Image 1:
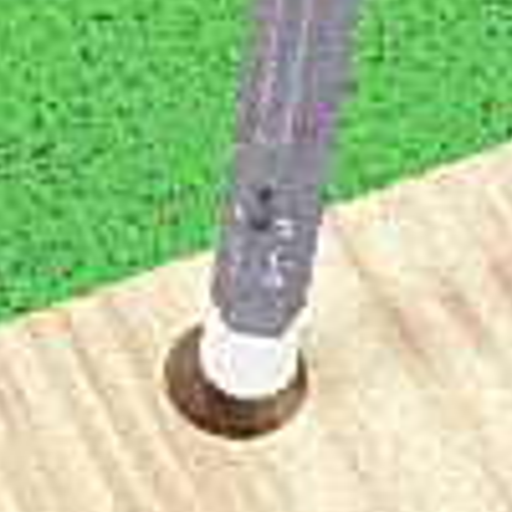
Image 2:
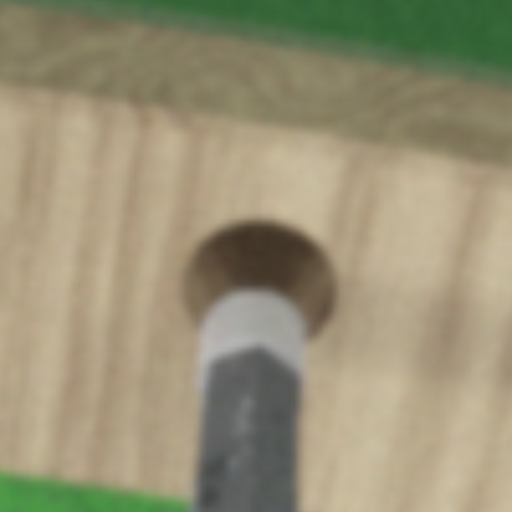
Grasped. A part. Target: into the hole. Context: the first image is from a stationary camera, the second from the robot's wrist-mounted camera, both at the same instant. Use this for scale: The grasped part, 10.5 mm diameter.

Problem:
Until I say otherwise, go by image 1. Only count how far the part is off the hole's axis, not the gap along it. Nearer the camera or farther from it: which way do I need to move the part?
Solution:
Farther from it.
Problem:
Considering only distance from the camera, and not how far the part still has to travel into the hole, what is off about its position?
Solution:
It is too close to the camera
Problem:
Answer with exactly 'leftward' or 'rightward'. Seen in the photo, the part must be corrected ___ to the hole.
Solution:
leftward
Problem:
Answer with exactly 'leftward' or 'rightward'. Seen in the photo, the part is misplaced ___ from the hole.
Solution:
rightward
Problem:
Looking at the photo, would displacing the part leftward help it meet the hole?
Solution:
Yes
